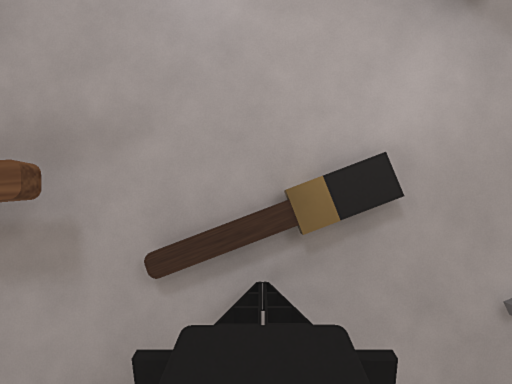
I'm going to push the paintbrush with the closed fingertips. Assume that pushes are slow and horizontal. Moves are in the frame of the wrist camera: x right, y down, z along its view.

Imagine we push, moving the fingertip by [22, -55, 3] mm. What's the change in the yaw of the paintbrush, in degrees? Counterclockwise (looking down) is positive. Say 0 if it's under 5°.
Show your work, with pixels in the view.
The push goes from [262, 286] to [294, 202].
In the view, it goes mostly up.
The center of mass is at [285, 215].
The push's line passes through the center of mass.
Pushing up, through the center of mass, slides it with almost no turn.
Answer: 0

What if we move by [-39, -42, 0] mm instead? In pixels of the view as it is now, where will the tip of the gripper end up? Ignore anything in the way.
[204, 223]

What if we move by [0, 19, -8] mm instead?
[262, 320]
